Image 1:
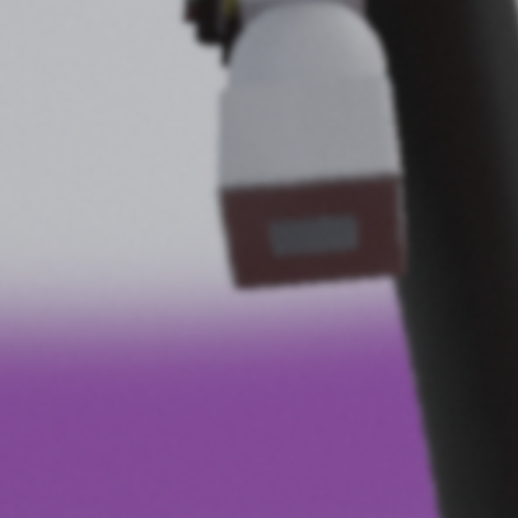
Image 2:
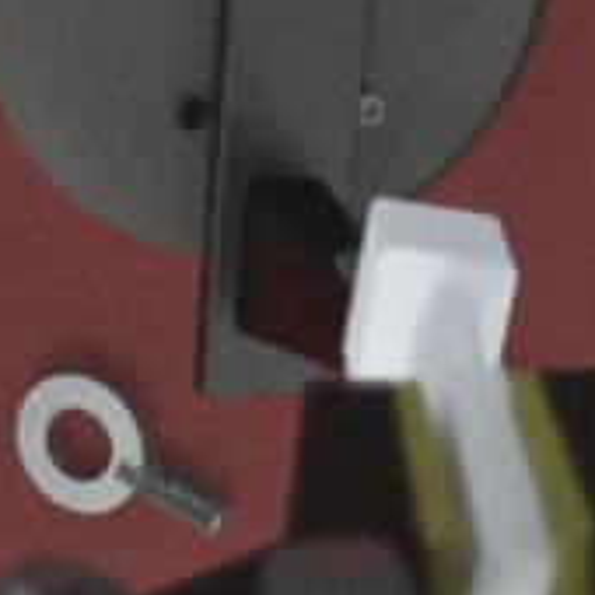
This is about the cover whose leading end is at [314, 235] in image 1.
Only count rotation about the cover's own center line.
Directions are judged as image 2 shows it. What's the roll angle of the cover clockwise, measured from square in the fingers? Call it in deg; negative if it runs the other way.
12
